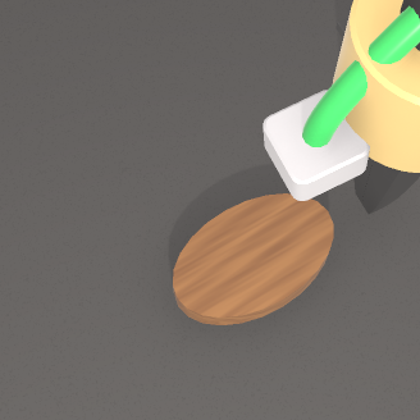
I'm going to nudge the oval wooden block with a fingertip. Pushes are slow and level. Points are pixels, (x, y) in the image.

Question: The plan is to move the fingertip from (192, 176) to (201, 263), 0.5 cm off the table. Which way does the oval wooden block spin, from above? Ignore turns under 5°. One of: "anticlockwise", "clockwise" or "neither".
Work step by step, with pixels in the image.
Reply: In the image, it goes mostly down.
The center of mass is at (253, 258).
The push's line passes left of the center of mass.
Pushing down, left of the center of mass, turns it counterclockwise.
Answer: anticlockwise
